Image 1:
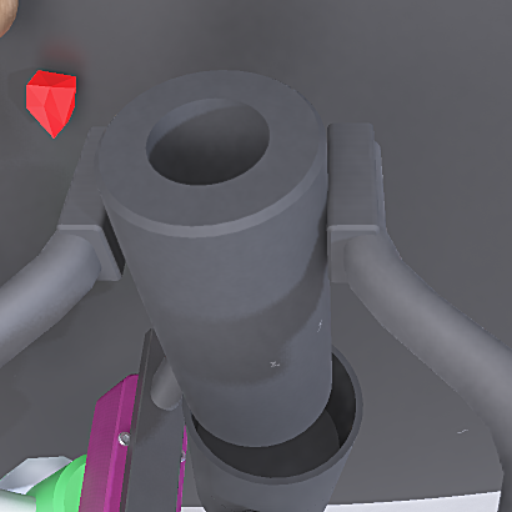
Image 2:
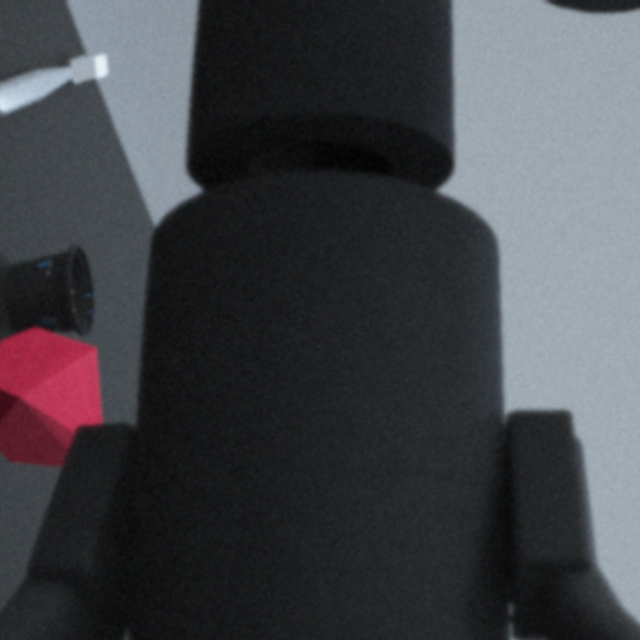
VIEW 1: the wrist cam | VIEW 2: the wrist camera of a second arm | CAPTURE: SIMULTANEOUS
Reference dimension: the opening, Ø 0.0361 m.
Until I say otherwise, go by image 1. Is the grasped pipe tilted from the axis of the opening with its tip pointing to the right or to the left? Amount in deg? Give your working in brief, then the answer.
Tip at (257, 377)
50 mm back along its center line: (223, 222)
If it were straight, that would be at (269, 223)
The difference has a component of 45.8 px to the left
At about 6.89 px/mm, that's 45.8 / 6.89 = 6.6 mm
Its rear end leans asin(6.6 / 50) = 8° that way, so its tip points to the right
So: Right, 8 degrees
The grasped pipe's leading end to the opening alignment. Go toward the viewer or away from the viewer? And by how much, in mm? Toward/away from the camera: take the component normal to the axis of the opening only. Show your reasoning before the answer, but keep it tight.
Image 1: tip at (257, 377), opening at (273, 399)
Image 2: tip at (320, 169), opening at (324, 257)
Let g be the gap along the axis, d the offset away from image 1's camera, and s the offset to the right in image 1
s ≈ -3.7 mm
In image 1 it looks 4.0 mm out along the axis: 0.42 g + 0.91 d + 0.03 s = 4.0
In image 2 it looks 10.0 mm out along the axis: 0.91 g - 0.08 d - 0.41 s = 10.0
Solving: g = 9.3 mm, d = 0.2 mm
So: Toward, 0.2 mm
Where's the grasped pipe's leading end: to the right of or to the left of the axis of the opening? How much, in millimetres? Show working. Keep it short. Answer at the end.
Tip at (257, 377), opening at (273, 399)
Gap along the axis ≈ 9.3 mm
Pushed straight in, it lands at (256, 396)
Its miss has a component of 17.1 px to the left
Scale that way ≈ 4.65 px/mm
Offset = 17.1 / 4.65 = 3.7 mm
So: Left, 3.7 mm
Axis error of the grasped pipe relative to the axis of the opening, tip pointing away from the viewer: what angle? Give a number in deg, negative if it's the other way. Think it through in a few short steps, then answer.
Tip at (257, 377)
50 mm back along its center line: (223, 222)
If it were straight, that would be at (269, 223)
The difference has a component of 1.6 px toward the viewer
At about 5.37 px/mm, that's 1.6 / 5.37 = 0.3 mm
Its rear end leans asin(0.3 / 50) = 0° that way
So: 0
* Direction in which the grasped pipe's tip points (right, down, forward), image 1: [-0.01, 0.69, 0.73]
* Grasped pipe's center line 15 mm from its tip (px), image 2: (323, 54)
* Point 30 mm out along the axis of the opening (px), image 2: (334, 44)
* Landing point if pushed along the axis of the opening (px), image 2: (316, 243)
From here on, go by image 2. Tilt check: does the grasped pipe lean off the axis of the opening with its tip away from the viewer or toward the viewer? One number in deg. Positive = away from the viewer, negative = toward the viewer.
8
